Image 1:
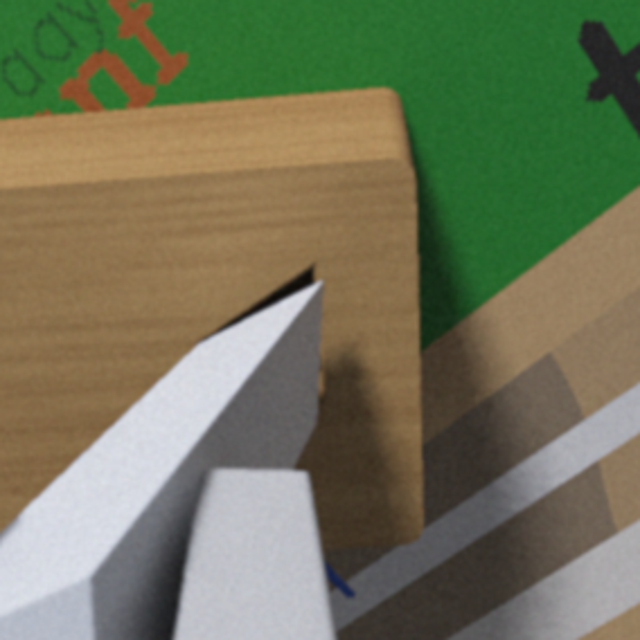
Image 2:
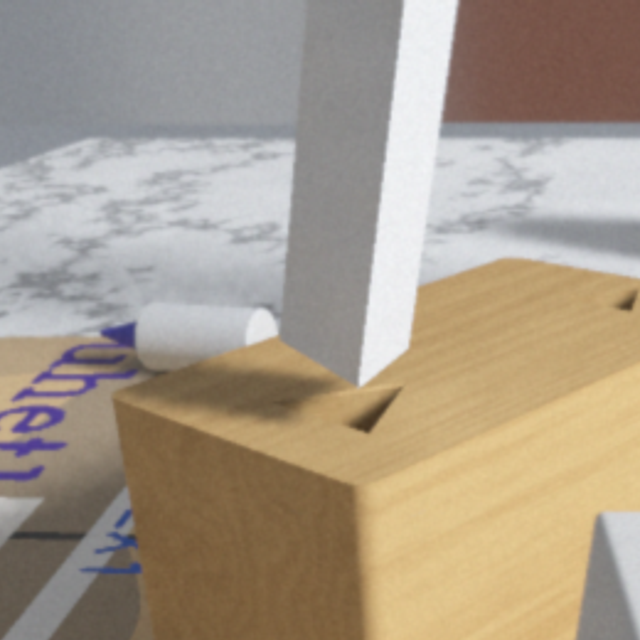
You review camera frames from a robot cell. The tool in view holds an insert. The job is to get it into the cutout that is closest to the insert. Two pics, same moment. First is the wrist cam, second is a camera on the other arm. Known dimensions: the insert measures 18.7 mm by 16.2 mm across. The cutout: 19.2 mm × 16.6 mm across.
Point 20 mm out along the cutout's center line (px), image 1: [269, 399]
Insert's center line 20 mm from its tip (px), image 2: [365, 211]
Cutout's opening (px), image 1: [278, 339]
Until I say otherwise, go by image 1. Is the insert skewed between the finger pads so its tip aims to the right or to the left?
Right
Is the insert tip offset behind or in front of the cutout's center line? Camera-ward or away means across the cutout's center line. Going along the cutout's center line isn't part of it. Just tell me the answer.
In front
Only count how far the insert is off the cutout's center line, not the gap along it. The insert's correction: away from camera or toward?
Away from the camera.
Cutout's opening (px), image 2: [349, 405]
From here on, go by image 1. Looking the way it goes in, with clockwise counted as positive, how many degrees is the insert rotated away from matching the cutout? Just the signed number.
+6
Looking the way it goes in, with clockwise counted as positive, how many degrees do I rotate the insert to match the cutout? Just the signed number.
-6
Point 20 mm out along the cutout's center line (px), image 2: [338, 263]
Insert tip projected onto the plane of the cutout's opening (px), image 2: [352, 408]
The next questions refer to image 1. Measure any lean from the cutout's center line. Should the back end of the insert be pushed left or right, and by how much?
Right, 8°
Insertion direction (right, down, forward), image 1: [0.05, -0.57, 0.82]
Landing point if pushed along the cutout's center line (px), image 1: [282, 329]
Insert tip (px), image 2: [348, 357]
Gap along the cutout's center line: 7.4 mm
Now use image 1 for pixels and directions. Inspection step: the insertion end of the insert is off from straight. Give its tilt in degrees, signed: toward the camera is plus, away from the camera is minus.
-7°
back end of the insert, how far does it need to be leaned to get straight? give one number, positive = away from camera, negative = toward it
+7°
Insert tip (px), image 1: [279, 350]
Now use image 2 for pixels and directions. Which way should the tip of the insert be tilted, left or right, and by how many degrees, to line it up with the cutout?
Right, 10 degrees
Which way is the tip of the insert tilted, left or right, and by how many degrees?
Left, 10 degrees
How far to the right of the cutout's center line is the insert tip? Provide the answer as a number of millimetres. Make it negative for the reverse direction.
0.4
